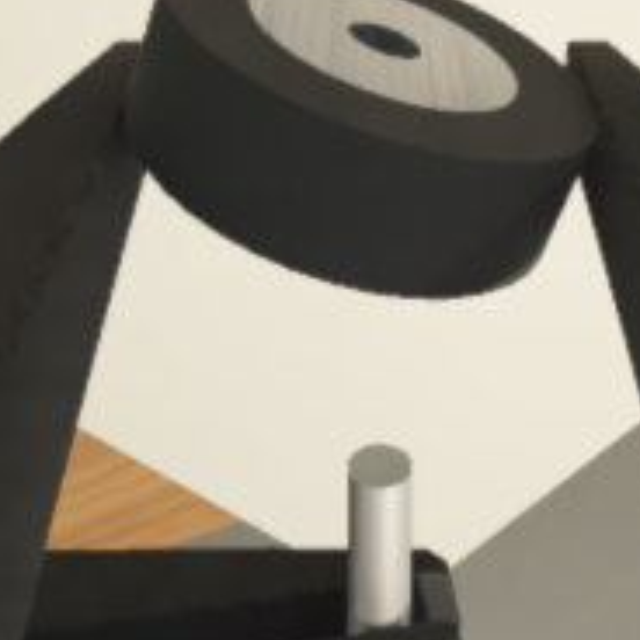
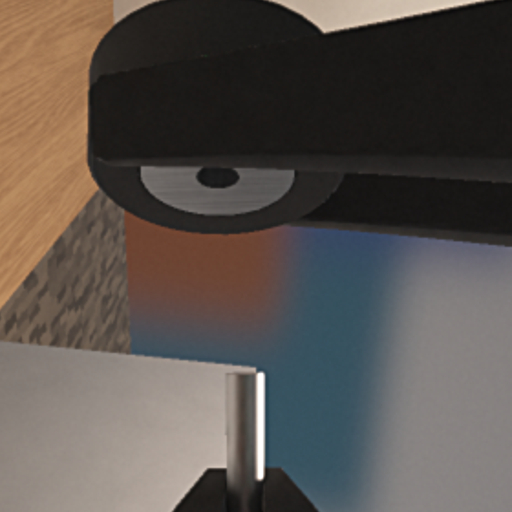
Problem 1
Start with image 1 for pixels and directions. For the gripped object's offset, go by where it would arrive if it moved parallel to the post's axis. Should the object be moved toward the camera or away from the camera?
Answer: toward the camera
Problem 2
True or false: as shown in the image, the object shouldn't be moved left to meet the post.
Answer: True
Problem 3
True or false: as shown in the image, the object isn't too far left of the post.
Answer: False
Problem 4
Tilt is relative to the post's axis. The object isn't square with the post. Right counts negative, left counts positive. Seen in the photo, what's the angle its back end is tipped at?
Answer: -19°
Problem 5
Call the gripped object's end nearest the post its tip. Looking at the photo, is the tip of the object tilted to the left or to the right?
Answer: To the left.
